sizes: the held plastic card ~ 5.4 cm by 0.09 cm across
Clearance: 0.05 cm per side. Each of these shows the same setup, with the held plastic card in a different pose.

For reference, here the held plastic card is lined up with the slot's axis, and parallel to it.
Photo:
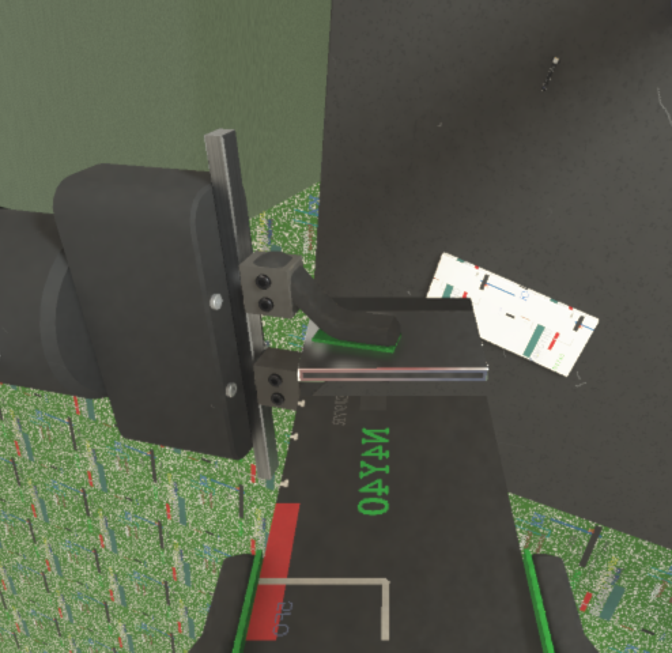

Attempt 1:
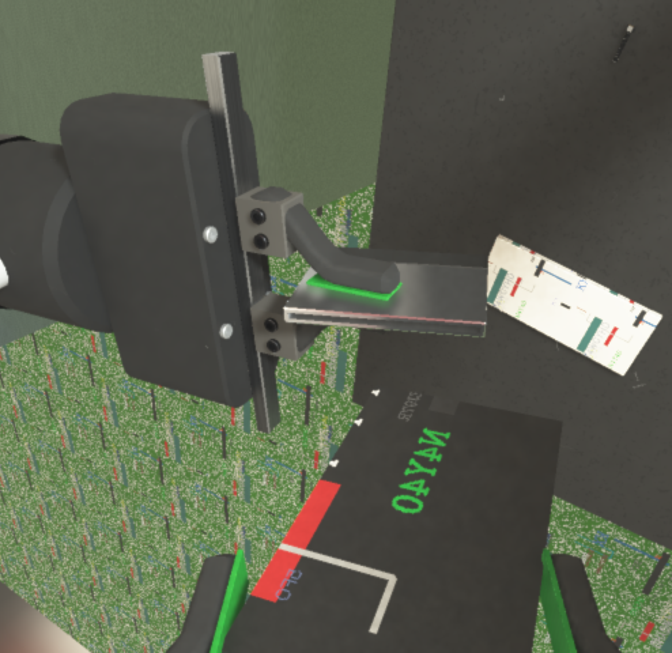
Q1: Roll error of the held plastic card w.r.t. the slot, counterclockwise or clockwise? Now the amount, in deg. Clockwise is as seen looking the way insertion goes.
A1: 0.0 degrees
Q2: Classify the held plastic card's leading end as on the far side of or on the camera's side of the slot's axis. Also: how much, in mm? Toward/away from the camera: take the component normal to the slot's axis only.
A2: 17 mm to the far side

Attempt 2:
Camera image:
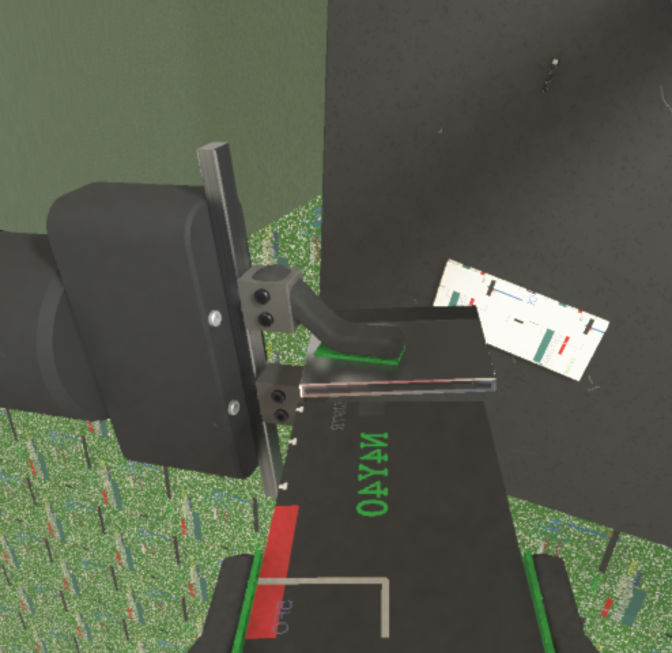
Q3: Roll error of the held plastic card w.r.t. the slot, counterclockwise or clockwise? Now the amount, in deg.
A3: 2.1 degrees clockwise
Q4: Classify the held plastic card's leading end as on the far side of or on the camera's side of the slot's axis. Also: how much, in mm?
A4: 2 mm to the far side
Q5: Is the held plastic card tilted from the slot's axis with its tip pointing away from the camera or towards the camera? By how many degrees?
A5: 1.4 degrees away

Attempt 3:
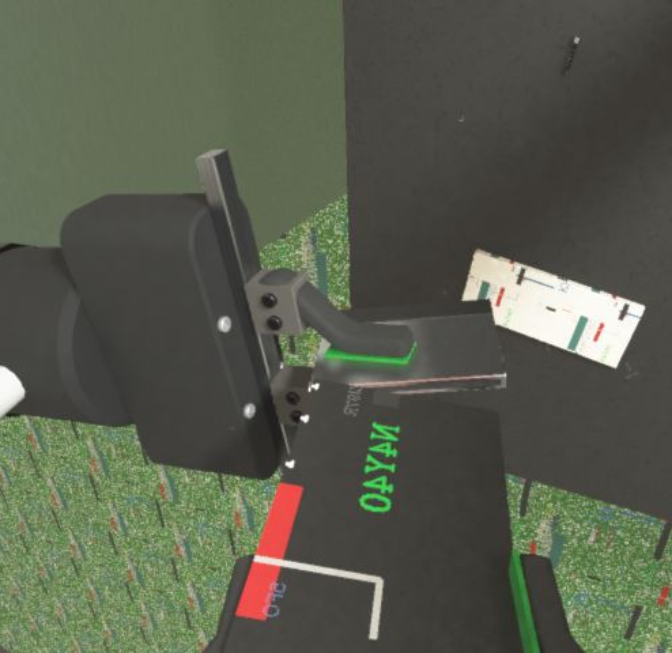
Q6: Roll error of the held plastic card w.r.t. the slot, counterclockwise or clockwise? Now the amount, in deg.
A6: 15.3 degrees clockwise
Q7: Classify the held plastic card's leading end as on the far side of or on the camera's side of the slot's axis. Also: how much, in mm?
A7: 0 mm
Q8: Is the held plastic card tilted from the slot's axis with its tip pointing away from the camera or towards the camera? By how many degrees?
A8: 0.3 degrees towards
